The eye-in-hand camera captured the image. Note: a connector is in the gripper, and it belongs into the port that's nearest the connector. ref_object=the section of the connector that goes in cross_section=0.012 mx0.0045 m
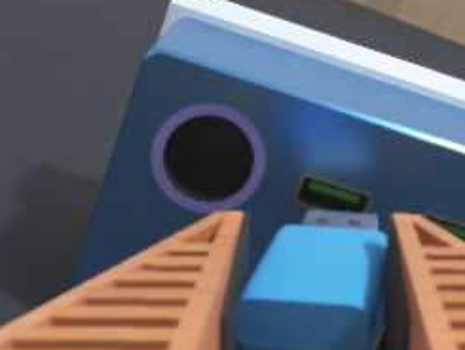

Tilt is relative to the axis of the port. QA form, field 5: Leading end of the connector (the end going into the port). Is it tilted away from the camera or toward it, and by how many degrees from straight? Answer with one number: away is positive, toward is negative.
3°
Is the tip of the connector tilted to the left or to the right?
The tip is tilted to the right.
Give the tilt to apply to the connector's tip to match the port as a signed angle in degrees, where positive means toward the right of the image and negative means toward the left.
-8°
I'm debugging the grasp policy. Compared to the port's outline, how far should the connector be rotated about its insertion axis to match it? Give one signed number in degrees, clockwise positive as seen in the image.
17°
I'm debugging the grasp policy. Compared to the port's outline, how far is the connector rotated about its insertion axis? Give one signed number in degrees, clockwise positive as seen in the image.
-17°
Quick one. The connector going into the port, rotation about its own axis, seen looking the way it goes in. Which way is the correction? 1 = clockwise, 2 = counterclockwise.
1
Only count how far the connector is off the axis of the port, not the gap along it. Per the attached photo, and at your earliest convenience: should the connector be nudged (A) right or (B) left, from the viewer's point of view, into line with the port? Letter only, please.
B
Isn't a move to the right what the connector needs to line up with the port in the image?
No
